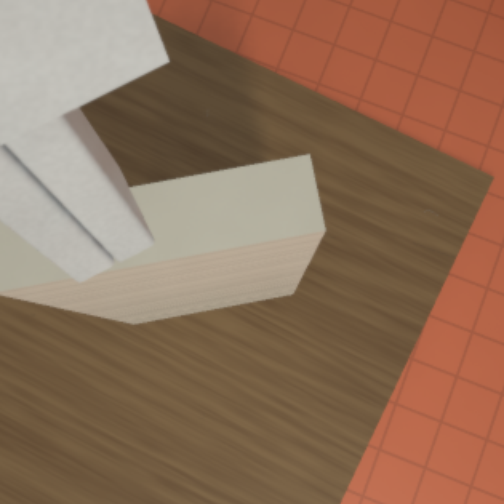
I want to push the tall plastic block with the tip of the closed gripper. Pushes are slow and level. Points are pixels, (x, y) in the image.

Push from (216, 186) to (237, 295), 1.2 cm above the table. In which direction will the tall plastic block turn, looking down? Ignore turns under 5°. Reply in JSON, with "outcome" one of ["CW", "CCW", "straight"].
{"outcome": "CW"}
